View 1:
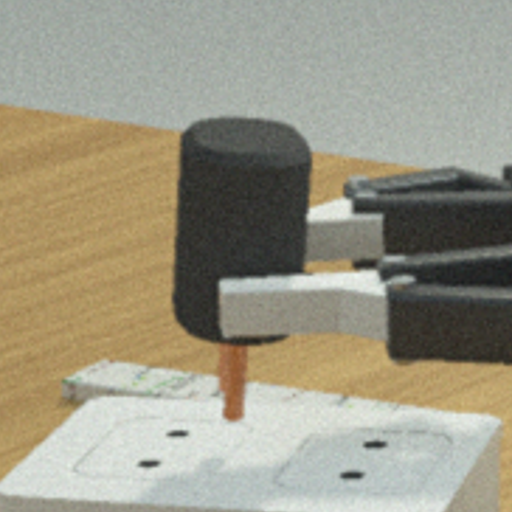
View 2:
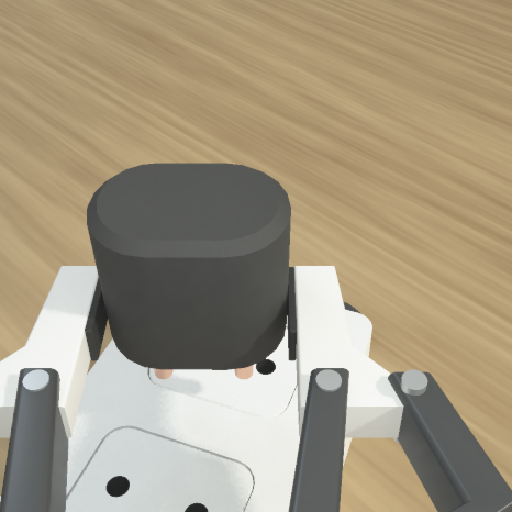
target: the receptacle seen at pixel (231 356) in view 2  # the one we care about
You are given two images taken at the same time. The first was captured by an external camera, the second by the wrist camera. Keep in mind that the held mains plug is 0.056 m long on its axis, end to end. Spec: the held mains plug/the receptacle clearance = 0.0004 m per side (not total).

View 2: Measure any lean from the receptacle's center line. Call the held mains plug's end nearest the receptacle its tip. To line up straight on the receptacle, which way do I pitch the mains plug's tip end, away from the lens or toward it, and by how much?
Toward the lens, 6°
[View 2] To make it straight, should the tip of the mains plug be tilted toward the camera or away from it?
The tip should be tilted 6° toward the camera.
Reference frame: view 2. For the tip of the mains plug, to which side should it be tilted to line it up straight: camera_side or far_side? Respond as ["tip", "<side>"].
["tip", "camera_side"]
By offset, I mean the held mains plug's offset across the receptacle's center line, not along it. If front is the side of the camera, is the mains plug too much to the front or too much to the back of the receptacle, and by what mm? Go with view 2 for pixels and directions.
Too much to the front, 13.5 mm.
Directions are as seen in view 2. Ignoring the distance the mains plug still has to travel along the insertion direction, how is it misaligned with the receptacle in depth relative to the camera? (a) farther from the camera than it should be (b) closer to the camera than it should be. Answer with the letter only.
b
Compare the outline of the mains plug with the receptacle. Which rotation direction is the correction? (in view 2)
Clockwise
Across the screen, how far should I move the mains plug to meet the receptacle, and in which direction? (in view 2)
7.1 mm to the right
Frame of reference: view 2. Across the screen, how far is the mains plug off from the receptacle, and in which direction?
7.1 mm to the left
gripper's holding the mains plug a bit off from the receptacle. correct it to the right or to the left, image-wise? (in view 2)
to the right
